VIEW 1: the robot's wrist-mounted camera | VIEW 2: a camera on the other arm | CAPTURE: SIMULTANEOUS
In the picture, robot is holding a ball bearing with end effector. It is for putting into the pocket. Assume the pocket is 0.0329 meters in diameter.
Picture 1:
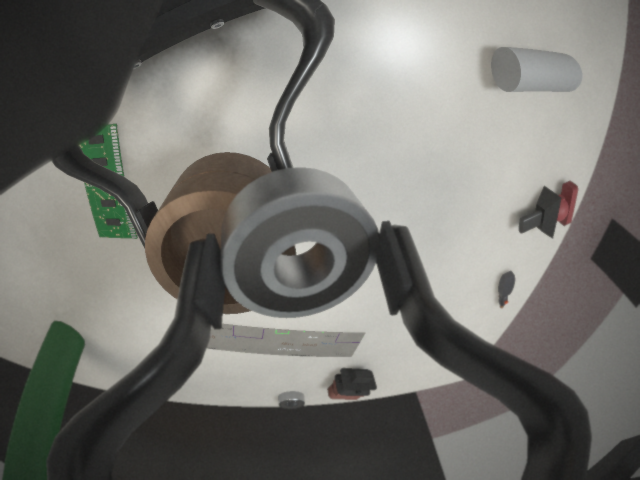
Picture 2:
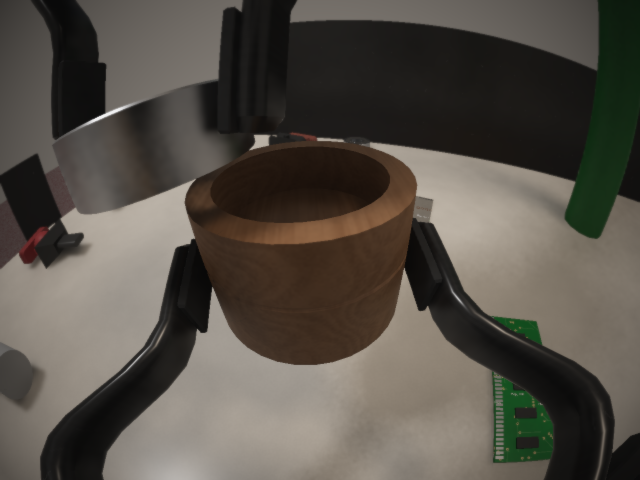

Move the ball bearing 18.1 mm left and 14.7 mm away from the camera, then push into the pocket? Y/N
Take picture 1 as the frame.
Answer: No. Swing the ball bearing's rear end 7 degrees left, pivoting on its leading end. Then make that move, and slide it straight in.
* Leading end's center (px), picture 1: [293, 234]
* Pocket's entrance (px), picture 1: [218, 262]
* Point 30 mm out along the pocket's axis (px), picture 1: [205, 359]
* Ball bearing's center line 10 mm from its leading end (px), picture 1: [303, 263]
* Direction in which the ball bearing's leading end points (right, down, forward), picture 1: [-0.26, -0.57, 0.78]
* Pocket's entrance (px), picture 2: [299, 174]
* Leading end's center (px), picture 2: [163, 166]
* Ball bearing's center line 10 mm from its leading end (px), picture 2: [146, 109]
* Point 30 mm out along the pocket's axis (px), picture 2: [287, 4]
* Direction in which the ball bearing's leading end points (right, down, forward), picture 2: [0.14, 0.85, 0.51]
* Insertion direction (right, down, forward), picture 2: [0.04, 0.82, 0.57]
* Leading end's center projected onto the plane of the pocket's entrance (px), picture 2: [173, 200]
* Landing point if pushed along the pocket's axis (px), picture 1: [291, 219]
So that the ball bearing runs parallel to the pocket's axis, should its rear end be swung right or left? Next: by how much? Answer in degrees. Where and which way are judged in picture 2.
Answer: 4 degrees right
